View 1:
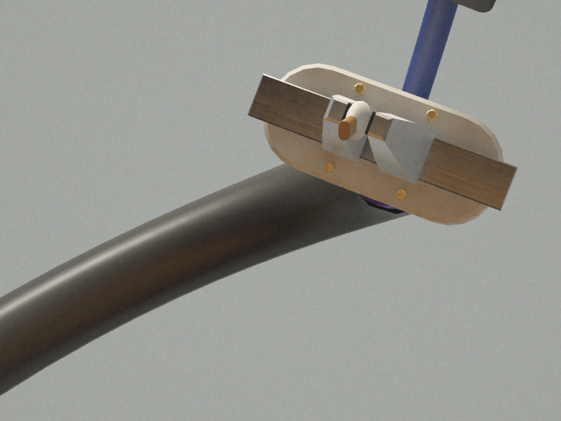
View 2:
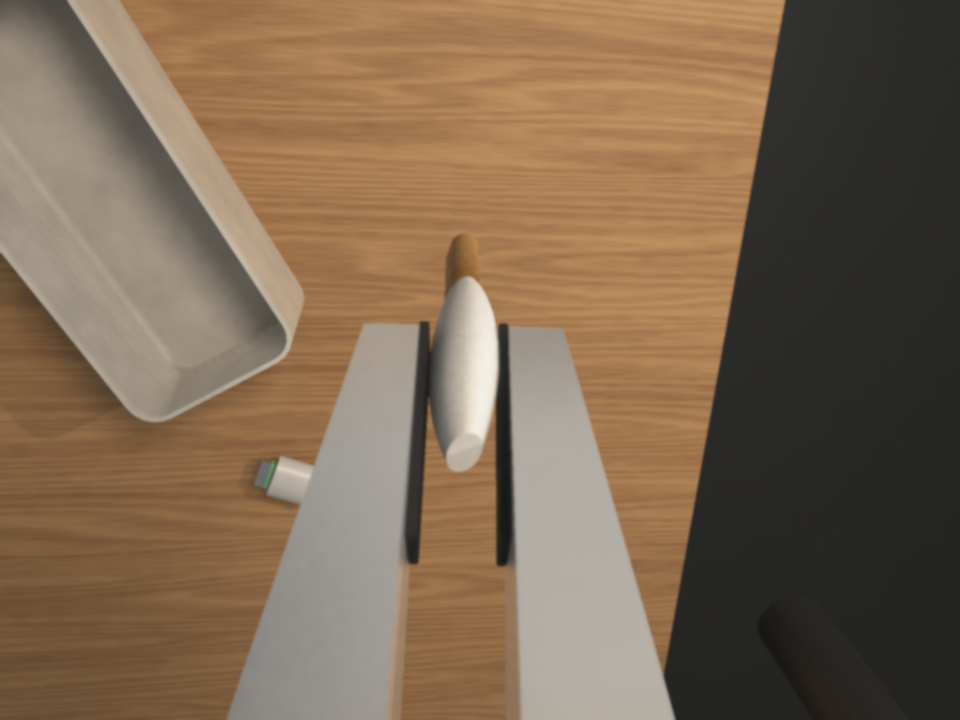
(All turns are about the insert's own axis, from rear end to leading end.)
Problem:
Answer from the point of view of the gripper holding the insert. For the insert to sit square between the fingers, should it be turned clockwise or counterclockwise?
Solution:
counterclockwise
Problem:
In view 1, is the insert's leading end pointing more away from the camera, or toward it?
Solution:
toward
